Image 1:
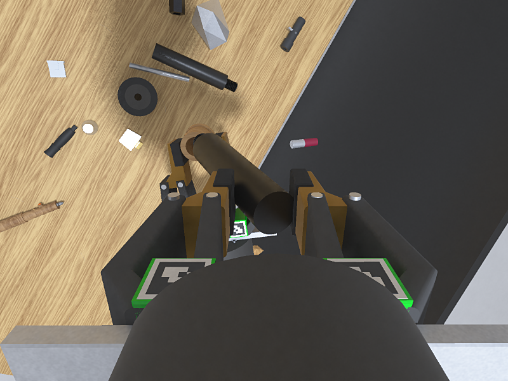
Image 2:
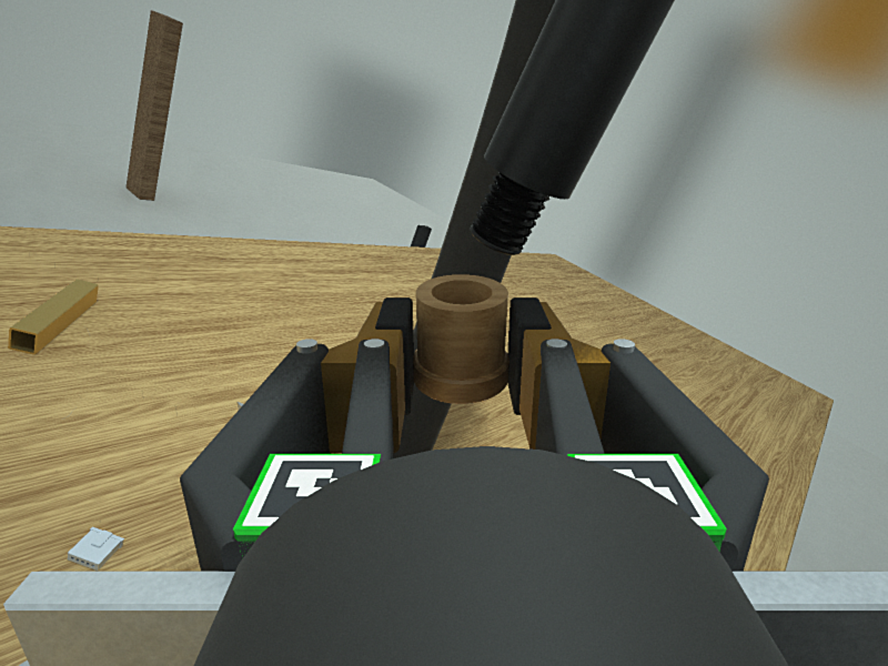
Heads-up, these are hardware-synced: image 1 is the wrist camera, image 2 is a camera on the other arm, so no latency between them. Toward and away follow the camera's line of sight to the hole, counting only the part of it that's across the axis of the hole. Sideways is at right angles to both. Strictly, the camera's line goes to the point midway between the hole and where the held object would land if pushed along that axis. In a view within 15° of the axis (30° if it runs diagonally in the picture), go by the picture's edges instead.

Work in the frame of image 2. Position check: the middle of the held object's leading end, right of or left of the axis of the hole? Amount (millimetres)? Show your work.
Tip at (495, 241), hole at (461, 291)
Gap along the axis ≈ 12.6 mm
Pushed straight in, it lands at (493, 283)
Its miss has a component of 31.0 px right
Scale that way ≈ 3.59 px/mm
Offset = 31.0 / 3.59 = 8.6 mm
=> Right, 8.6 mm
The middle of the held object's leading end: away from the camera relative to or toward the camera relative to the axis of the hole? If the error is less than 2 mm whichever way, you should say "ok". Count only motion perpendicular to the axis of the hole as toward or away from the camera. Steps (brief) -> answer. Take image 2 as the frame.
Image 2: tip at (495, 241), hole at (461, 291)
Image 1: tip at (202, 142), hole at (195, 146)
Let g be the gap along the axis, d the offset away from image 2's camera, and s the offset to the right in image 2
s ≈ 8.6 mm
In image 2 it looks 13.9 mm out along the axis: 0.92 g + 0.4 d - 0.01 s = 13.9
In image 1 it looks -5.7 mm out along the axis: 0.32 g - 0.74 d - 0.59 s = -5.7
Solving: g = 12.5 mm, d = 6.2 mm
=> Away
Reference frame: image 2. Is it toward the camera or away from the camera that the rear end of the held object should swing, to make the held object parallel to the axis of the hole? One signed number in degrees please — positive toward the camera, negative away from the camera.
-3
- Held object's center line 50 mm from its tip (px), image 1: (221, 161)
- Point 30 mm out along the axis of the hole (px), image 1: (188, 157)
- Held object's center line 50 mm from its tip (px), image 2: (588, 52)
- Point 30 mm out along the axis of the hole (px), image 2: (463, 180)
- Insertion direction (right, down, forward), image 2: [0.00, 0.89, 0.46]
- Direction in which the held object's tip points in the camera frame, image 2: [-0.39, 0.79, 0.48]
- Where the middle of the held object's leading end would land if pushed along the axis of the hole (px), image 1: (204, 138)
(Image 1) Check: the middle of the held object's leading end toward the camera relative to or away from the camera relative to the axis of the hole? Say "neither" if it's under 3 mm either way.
Toward
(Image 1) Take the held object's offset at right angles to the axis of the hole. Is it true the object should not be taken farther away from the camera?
No
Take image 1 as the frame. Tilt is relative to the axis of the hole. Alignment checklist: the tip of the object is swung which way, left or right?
left
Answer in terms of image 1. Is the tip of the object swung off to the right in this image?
No.
